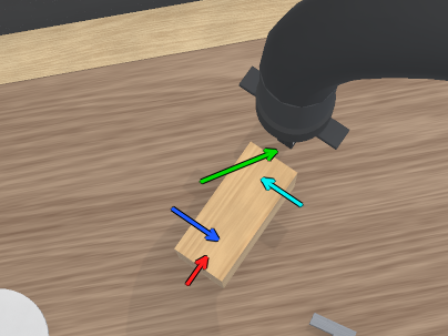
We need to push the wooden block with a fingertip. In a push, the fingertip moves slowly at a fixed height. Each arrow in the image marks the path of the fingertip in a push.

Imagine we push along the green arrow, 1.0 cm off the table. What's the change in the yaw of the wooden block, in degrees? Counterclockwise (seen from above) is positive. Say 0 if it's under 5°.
-18
